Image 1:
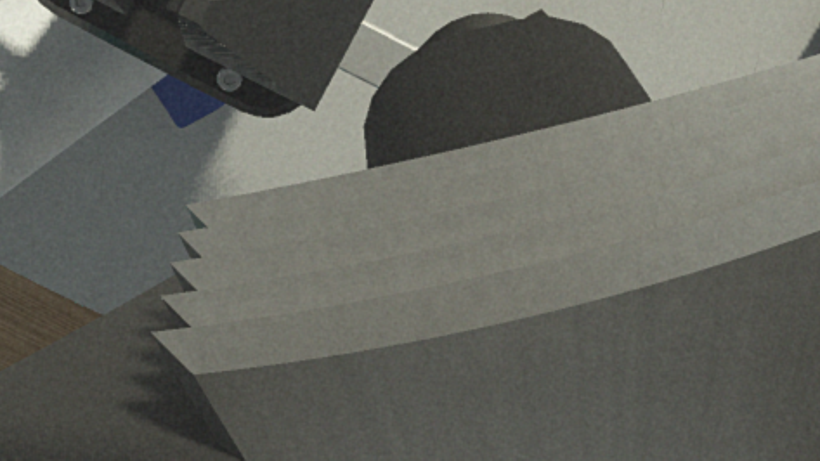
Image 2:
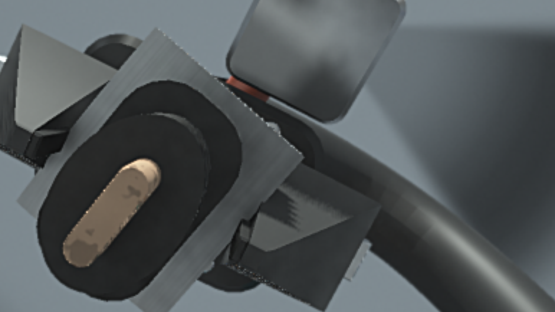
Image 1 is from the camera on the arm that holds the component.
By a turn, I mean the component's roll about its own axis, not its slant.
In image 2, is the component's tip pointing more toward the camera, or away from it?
toward
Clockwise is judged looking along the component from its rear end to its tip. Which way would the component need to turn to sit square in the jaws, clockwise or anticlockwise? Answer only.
clockwise
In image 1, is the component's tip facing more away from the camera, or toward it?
away
